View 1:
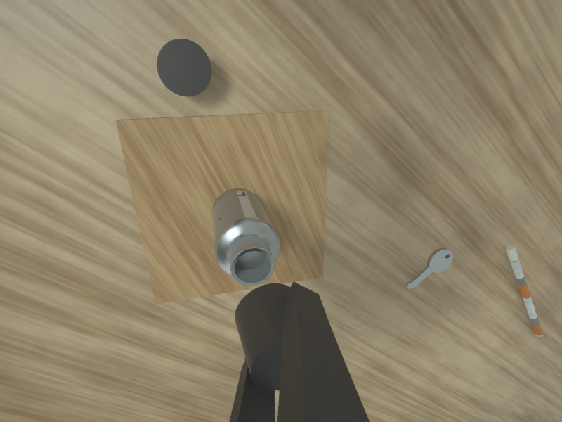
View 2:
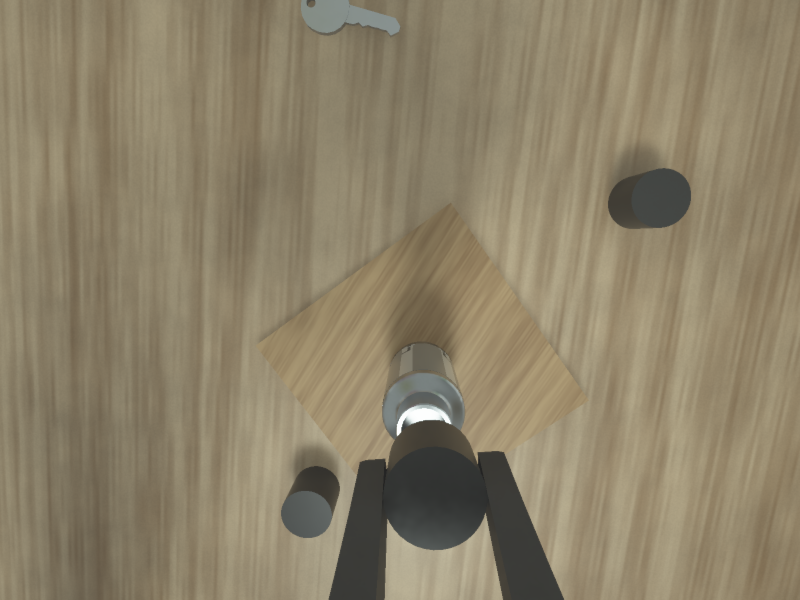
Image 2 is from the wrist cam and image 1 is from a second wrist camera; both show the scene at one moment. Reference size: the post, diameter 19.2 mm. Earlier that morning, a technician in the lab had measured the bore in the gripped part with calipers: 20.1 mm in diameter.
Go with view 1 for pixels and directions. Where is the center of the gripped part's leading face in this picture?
(267, 310)
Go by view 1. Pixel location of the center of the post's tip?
(253, 267)
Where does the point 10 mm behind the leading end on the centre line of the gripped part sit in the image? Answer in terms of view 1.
(276, 330)
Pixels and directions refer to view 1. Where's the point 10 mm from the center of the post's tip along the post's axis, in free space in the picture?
(256, 280)
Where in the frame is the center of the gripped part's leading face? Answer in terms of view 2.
(431, 461)
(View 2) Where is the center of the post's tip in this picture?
(424, 431)
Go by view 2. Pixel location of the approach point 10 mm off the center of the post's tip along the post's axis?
(424, 444)
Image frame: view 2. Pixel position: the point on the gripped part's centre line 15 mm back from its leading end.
(433, 484)
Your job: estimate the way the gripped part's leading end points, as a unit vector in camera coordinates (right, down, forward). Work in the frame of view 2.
[0.03, -0.01, 1.00]
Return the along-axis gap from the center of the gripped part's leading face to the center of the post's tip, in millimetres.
24.9
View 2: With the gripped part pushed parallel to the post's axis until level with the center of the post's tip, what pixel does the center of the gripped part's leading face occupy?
(428, 424)
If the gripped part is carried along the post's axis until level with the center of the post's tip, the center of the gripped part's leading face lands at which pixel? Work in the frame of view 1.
(256, 272)
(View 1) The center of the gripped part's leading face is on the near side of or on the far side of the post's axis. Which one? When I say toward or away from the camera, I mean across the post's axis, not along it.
Far side
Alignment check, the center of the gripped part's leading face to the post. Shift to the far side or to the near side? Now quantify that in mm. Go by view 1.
2.8 mm to the near side
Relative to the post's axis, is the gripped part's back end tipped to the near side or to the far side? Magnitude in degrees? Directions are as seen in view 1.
5° to the far side
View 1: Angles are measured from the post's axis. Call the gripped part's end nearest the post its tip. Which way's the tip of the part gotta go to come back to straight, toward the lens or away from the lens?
Away
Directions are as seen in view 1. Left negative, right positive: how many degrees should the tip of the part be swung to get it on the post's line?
5°
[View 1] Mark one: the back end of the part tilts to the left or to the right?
right
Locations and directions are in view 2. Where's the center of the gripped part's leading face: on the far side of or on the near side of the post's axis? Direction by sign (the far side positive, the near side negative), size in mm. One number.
-2.4
